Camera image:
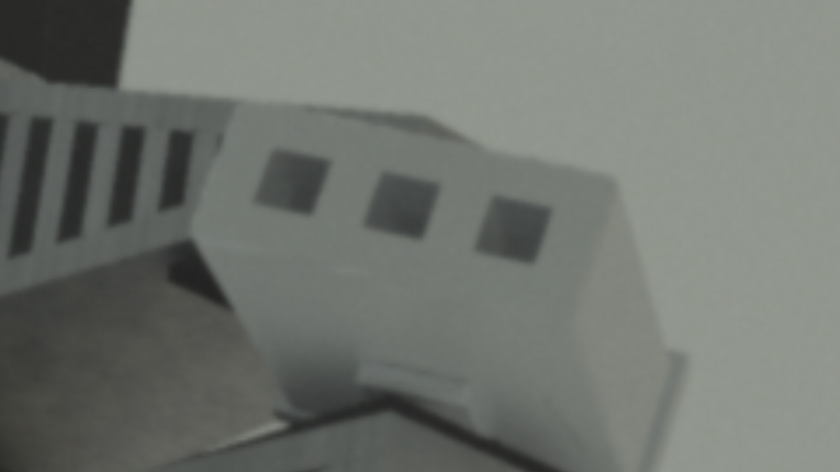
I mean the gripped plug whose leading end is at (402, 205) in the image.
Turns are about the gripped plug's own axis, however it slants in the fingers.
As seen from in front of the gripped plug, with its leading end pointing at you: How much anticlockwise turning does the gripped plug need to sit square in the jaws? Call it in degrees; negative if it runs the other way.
12
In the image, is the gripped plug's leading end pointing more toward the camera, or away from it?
Toward
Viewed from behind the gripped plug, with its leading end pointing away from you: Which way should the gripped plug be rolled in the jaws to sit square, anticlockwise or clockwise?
Clockwise
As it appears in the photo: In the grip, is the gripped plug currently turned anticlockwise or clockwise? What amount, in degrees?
Clockwise, 12°
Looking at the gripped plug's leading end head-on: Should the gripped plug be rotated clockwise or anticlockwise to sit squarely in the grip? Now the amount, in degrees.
Anticlockwise, 12°
